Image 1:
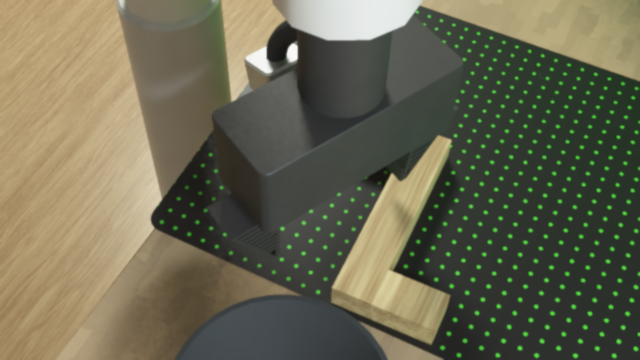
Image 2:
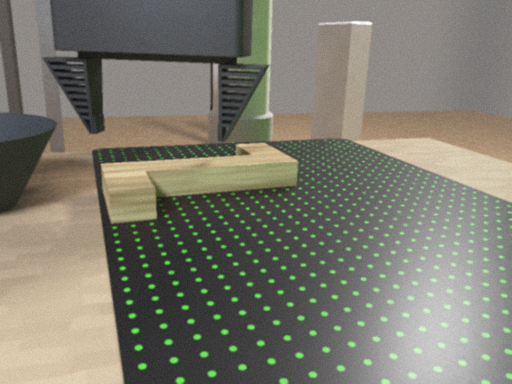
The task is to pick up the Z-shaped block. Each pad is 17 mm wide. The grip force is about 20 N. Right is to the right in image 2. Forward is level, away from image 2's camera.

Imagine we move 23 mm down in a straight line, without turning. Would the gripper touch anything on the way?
Yes
